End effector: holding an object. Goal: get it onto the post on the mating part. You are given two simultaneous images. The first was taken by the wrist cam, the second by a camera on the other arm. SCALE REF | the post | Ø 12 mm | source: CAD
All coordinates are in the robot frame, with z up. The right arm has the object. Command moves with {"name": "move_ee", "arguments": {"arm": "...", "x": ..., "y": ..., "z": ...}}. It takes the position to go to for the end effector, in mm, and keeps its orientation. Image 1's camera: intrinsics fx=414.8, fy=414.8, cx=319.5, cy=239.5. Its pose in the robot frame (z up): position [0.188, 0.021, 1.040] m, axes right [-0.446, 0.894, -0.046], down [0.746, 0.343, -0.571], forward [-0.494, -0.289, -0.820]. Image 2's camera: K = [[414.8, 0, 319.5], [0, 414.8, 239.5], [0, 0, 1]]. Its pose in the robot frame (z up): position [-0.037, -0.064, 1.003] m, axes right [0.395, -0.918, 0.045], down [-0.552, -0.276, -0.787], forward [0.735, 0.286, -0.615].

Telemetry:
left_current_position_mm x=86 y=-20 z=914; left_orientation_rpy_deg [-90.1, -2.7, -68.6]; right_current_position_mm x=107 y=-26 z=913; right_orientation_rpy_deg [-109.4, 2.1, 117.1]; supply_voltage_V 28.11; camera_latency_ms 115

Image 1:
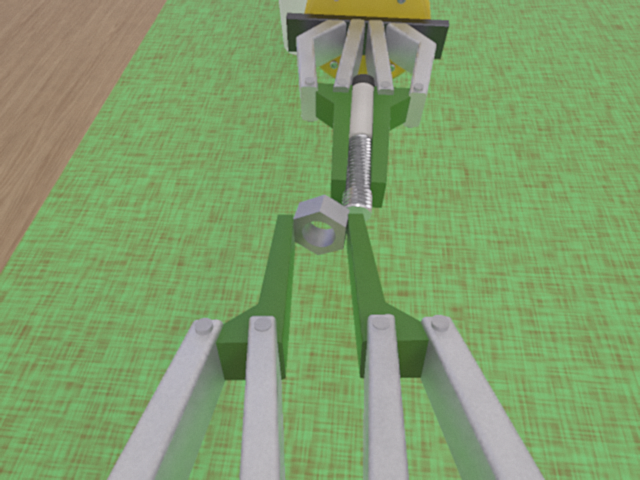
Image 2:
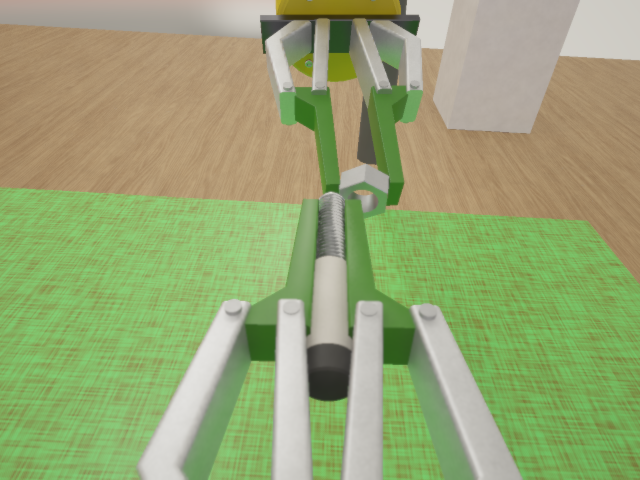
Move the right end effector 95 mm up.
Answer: {"name": "move_ee", "arguments": {"arm": "right", "x": 107, "y": -26, "z": 1008}}
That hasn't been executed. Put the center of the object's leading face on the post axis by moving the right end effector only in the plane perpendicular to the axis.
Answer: {"name": "move_ee", "arguments": {"arm": "right", "x": 102, "y": -14, "z": 912}}
